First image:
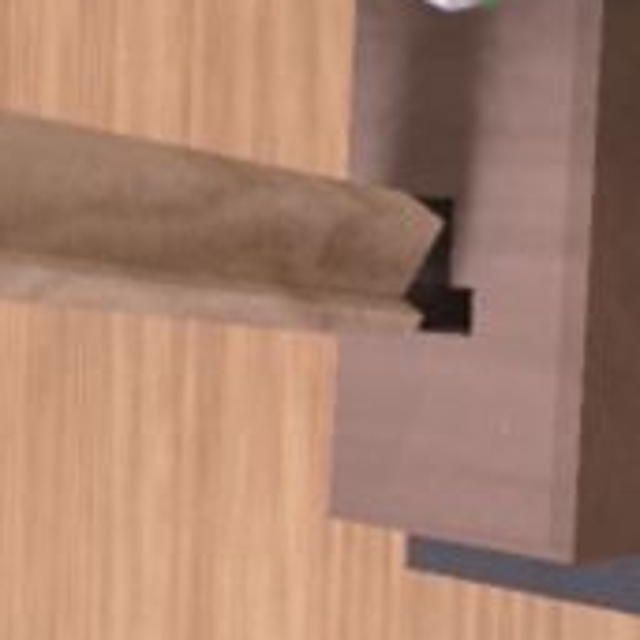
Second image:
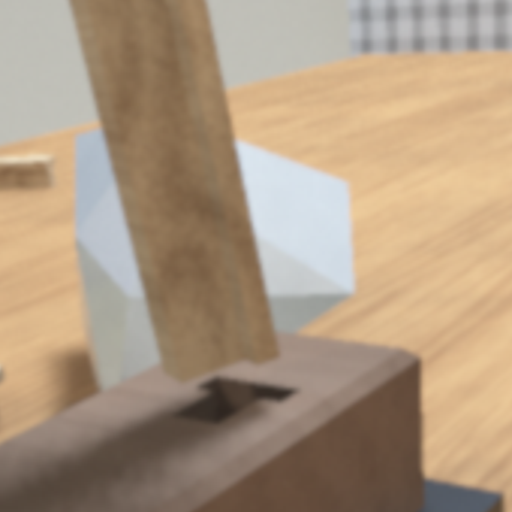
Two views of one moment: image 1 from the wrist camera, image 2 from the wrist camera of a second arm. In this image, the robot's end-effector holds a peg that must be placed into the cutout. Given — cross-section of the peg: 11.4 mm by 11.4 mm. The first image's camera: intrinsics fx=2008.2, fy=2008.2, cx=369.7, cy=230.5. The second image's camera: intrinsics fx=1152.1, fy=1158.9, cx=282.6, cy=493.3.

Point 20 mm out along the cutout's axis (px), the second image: [209, 232]
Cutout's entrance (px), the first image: [423, 263]
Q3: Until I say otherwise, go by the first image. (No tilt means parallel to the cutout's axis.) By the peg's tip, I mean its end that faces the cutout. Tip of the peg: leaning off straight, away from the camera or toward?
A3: Away
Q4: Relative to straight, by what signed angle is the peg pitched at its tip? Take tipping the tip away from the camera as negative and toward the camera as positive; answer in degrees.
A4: -5°
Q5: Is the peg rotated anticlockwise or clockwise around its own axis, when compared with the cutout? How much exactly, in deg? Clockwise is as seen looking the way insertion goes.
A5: 29° clockwise
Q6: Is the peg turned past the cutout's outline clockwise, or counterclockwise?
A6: clockwise
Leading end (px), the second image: [216, 362]
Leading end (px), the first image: [395, 259]
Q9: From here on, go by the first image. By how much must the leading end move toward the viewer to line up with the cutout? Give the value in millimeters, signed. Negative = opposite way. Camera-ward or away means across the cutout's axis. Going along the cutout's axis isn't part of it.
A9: -0.7
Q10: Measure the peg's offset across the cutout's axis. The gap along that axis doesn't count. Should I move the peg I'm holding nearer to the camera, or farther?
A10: I should move it farther.
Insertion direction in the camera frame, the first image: [0.68, 0.04, 0.74]
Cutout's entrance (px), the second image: [226, 400]
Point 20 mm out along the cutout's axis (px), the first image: [274, 258]
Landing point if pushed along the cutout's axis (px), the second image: [220, 400]
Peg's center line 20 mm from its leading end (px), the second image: [176, 192]
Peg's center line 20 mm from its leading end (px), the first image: [257, 236]
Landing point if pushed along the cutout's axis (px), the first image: [429, 260]
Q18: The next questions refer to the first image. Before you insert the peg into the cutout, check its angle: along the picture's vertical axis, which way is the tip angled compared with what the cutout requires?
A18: Down
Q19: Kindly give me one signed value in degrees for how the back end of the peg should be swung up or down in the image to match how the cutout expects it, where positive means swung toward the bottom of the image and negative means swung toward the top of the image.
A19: +4°
